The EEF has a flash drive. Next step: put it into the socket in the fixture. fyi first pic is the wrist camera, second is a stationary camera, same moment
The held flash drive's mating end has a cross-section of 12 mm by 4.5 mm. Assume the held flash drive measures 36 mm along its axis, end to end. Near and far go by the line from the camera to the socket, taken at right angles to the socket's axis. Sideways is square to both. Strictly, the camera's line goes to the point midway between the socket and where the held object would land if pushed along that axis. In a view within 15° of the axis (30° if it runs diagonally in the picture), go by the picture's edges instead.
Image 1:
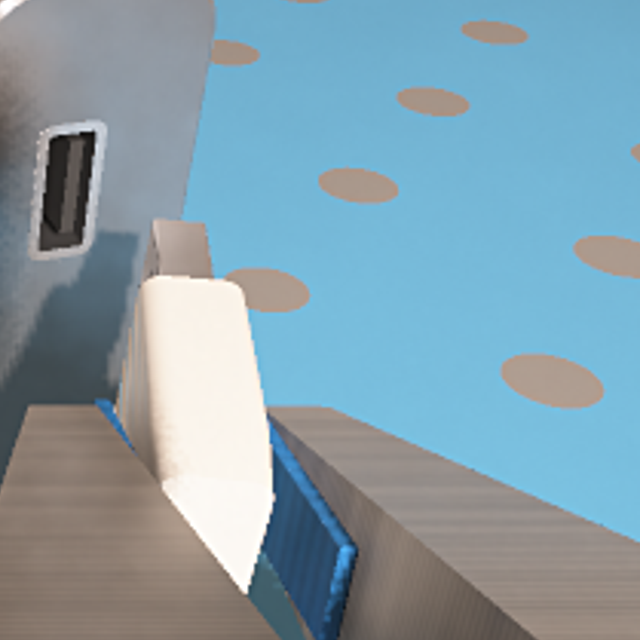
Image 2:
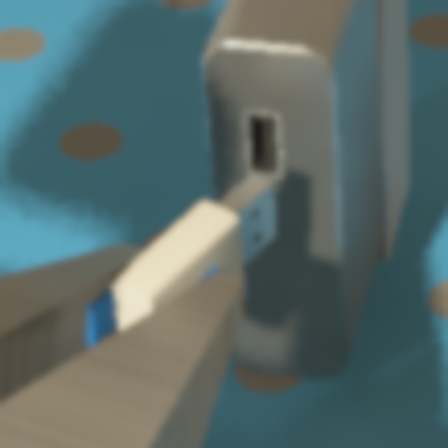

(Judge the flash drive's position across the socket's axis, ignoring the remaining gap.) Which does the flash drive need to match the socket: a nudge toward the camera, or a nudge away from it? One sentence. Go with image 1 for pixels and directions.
It needs a nudge toward the camera.
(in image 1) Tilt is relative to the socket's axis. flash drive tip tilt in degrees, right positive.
18
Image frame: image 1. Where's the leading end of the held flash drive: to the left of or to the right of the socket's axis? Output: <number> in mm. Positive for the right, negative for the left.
+2
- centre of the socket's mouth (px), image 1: [66, 192]
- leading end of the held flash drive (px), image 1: [167, 279]
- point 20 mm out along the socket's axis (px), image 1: [161, 300]
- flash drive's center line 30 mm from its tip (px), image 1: [191, 501]
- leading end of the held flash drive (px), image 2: [264, 203]
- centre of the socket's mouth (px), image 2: [263, 144]
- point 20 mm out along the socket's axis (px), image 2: [237, 213]
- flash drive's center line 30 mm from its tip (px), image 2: [158, 301]
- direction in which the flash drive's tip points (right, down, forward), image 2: [0.54, -0.63, 0.56]
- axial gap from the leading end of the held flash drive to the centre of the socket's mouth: 15 mm
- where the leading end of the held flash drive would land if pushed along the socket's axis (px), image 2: [282, 153]
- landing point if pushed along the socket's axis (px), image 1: [97, 202]
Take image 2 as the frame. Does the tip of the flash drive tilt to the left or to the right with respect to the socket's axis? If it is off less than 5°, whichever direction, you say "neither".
right
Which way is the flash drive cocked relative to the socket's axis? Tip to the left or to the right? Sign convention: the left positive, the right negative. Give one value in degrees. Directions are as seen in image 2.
-21
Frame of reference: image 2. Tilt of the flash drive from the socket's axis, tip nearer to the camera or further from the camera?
nearer
